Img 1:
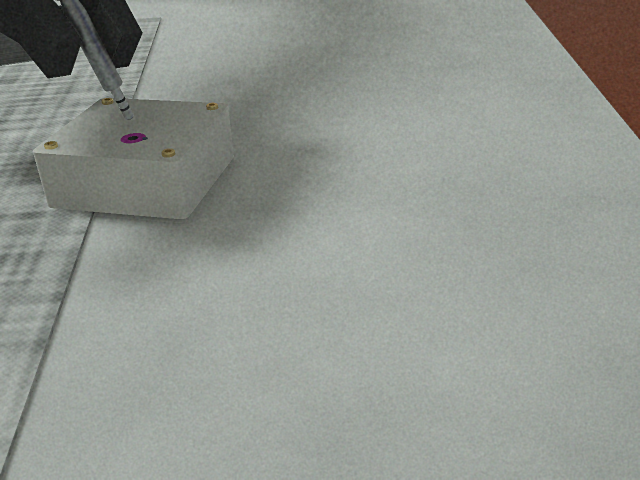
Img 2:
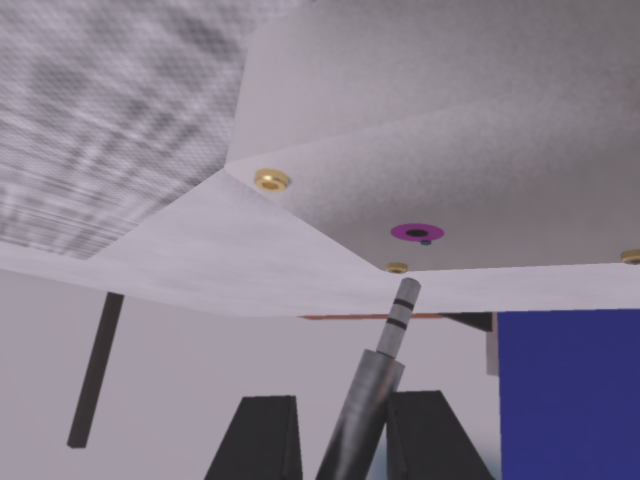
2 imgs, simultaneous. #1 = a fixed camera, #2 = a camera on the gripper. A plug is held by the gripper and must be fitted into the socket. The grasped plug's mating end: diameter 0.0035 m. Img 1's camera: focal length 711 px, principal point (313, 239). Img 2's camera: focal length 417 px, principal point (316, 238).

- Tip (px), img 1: (130, 117)
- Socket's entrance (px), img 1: (133, 138)
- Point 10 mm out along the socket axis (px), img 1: (128, 112)
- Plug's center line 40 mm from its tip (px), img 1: (77, 18)
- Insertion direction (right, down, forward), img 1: [0.05, 0.85, 0.53]
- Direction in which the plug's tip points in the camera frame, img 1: [0.25, 0.69, 0.68]
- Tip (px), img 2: (412, 280)
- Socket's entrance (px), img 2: (417, 233)
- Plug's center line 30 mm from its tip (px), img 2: (348, 457)
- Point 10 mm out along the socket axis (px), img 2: (415, 288)
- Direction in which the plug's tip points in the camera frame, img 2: [0.39, -0.87, 0.28]
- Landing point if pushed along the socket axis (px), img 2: (414, 234)
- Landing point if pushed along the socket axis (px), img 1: (134, 139)

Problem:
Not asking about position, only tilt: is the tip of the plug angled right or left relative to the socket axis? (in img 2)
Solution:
Right

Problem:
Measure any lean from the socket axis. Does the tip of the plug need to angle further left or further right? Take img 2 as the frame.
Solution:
Further left

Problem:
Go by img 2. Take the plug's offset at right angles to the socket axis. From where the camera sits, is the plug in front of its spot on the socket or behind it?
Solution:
behind

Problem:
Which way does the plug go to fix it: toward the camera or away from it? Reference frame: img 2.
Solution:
Toward the camera, 1 mm.

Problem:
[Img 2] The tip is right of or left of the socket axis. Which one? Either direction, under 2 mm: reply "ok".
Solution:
ok

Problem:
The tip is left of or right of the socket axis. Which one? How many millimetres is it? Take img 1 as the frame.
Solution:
0 mm

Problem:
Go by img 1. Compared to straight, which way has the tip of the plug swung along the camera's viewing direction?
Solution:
Away from the camera
